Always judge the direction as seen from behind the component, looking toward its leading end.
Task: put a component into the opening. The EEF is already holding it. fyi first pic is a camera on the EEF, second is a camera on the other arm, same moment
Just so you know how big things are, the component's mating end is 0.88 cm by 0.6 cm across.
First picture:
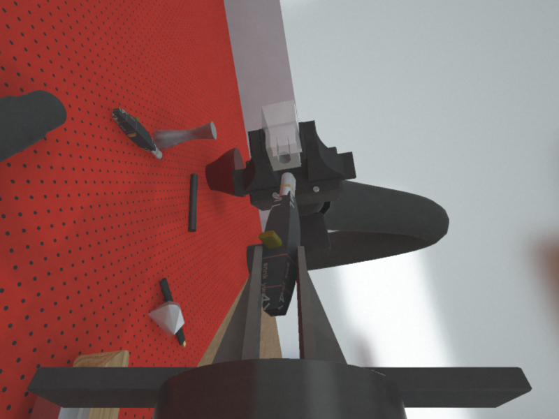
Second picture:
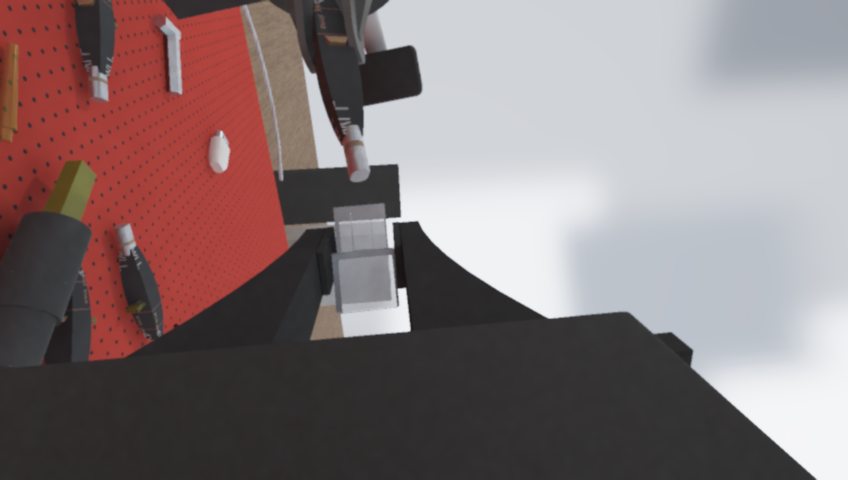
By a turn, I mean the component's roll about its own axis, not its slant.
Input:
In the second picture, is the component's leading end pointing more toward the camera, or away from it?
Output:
Toward
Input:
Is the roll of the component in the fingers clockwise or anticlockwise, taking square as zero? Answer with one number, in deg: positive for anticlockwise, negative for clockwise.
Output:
26
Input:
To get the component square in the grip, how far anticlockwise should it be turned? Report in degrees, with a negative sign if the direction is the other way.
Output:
-26
